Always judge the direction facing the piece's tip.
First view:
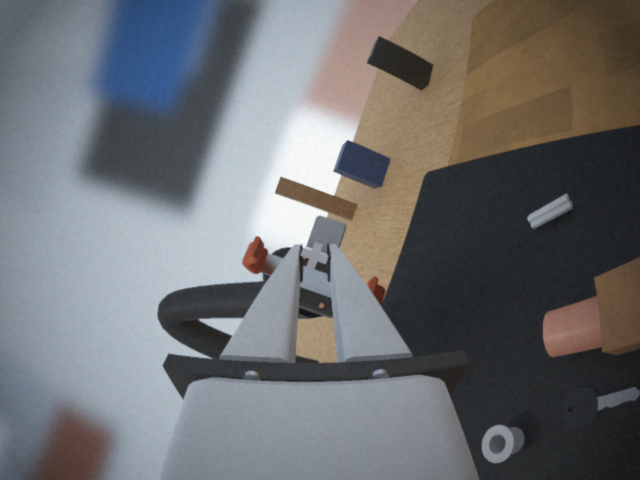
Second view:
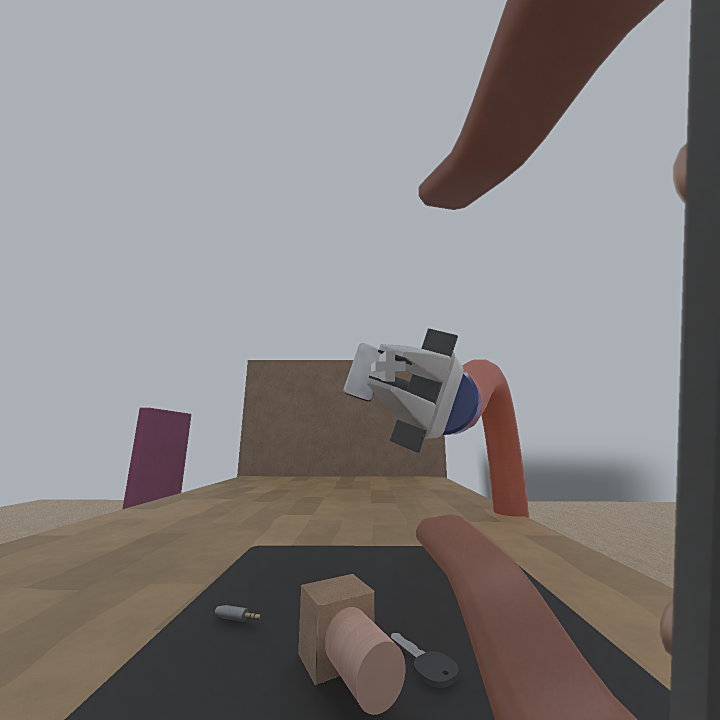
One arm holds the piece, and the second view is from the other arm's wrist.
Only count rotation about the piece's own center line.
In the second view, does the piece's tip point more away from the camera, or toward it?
toward
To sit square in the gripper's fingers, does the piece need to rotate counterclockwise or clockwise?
clockwise
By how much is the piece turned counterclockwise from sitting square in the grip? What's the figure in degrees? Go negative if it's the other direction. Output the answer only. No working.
19
